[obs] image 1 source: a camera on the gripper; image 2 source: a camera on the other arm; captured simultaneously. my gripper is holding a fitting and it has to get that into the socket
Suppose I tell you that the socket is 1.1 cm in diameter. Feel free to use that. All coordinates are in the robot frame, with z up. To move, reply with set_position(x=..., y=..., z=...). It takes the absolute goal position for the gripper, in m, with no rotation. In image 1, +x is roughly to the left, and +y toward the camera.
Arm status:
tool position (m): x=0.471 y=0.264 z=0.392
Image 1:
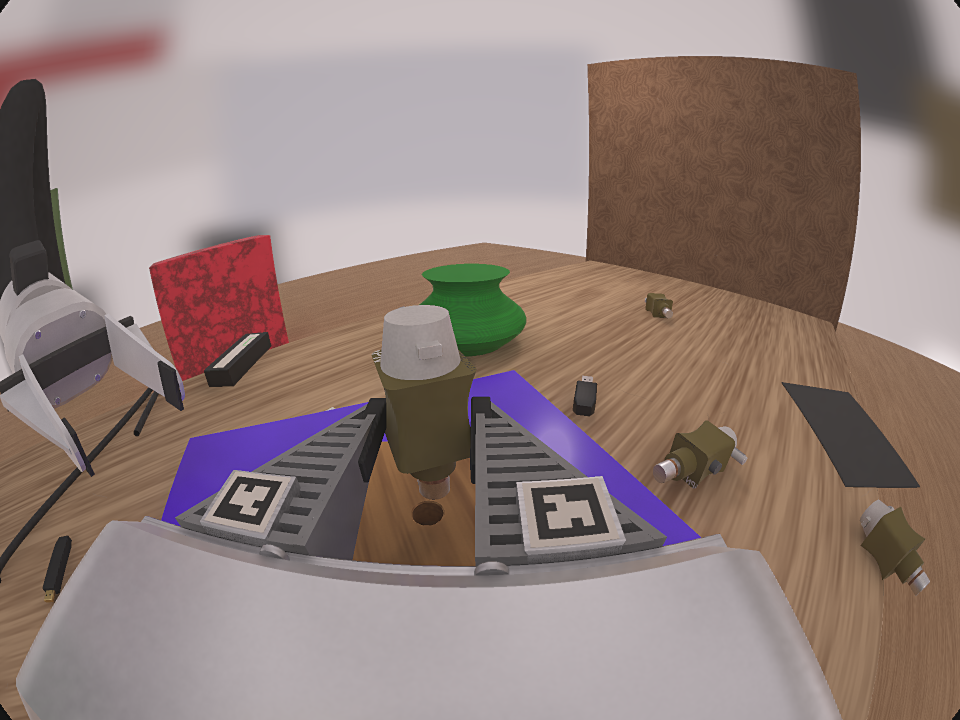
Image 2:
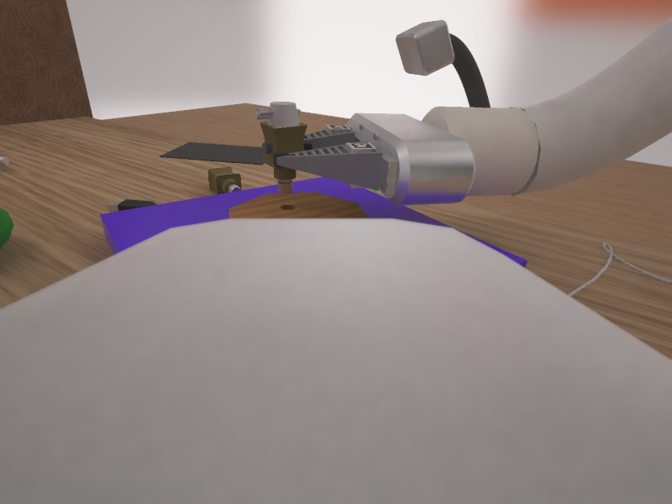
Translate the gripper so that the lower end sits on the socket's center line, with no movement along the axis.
set_position(x=0.475, y=0.265, z=0.392)
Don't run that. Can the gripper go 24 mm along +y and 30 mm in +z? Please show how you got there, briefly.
Now at x=0.471 y=0.264 z=0.392
Move by x=0.000 y=0.024 z=0.030
x: 0.471 + 0.000 = 0.471
y: 0.264 + 0.024 = 0.288
z: 0.392 + 0.030 = 0.422
So: set_position(x=0.471, y=0.288, z=0.422)
